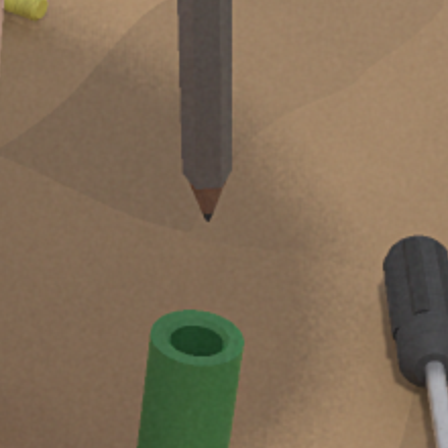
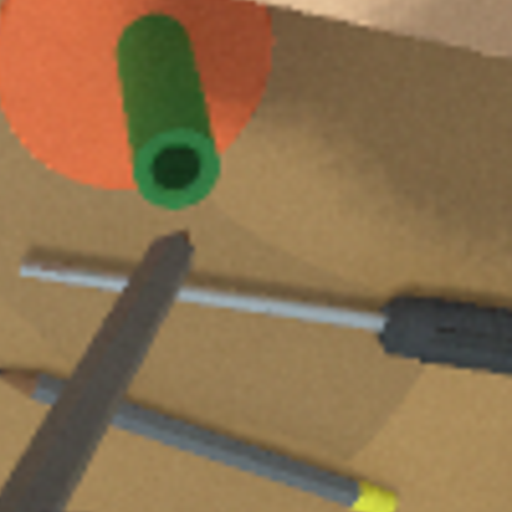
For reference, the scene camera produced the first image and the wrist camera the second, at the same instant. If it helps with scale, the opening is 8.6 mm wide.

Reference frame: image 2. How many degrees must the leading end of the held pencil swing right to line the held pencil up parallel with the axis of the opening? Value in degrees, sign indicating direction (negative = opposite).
-14
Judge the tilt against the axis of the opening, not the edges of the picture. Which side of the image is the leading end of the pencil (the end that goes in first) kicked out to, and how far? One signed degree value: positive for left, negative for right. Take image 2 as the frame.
-14°
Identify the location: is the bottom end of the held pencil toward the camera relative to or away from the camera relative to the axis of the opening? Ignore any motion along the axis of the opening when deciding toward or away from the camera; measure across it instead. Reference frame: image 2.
Toward
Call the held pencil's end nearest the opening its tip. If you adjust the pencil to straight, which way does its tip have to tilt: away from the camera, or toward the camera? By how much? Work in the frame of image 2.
Toward the camera, 14 degrees
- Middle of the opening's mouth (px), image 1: (197, 337)
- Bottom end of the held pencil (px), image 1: (207, 219)
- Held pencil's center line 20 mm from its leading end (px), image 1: (206, 132)
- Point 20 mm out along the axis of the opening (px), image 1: (211, 230)
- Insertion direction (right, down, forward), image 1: [-0.10, 0.89, 0.44]
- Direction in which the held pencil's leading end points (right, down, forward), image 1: [0.03, 0.71, 0.70]
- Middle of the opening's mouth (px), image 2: (176, 170)
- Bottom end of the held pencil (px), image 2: (185, 231)
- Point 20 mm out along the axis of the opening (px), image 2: (188, 228)
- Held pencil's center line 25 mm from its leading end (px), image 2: (153, 286)
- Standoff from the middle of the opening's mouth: 2.25 cm
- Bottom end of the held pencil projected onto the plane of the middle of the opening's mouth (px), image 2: (172, 165)
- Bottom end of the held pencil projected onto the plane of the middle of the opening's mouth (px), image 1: (192, 340)
